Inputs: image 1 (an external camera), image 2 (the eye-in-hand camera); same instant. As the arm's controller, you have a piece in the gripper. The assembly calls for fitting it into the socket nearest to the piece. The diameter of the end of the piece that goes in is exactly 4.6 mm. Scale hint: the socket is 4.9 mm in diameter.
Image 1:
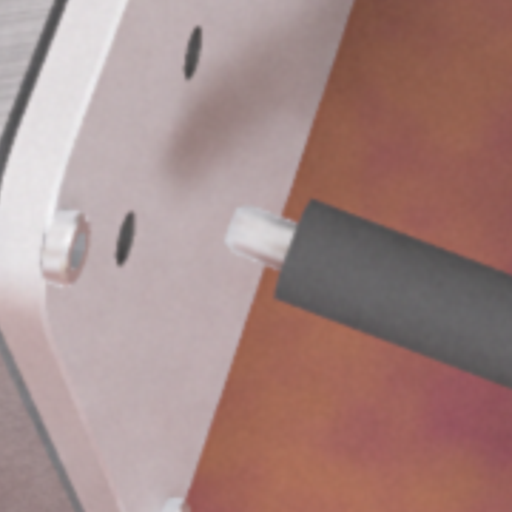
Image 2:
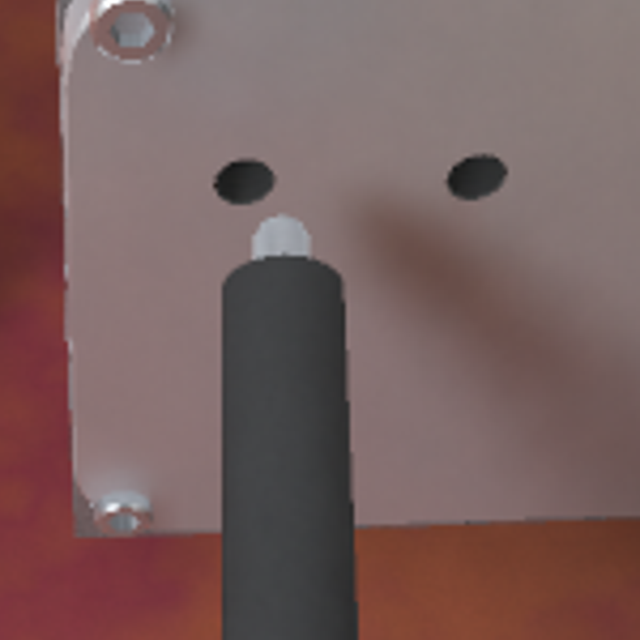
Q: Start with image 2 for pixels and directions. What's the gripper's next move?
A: Tilt the piece's rear end 6° right and 9° toward the camera, pivoting on its tip. Move the piece 2.5 mm left and 4.2 mm away from the camera. Then push it straight in.
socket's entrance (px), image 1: [125, 239]
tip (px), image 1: [231, 225]
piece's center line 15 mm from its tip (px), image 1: [385, 284]
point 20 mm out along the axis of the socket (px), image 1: [331, 287]
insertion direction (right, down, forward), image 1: [-0.97, -0.23, 0.11]
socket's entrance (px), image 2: [244, 182]
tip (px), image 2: [281, 229]
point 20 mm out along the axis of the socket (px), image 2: [267, 356]
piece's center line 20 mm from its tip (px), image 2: [286, 445]
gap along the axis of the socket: 10.4 mm
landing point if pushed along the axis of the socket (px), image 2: [268, 142]
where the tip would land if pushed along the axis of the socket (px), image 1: [124, 199]
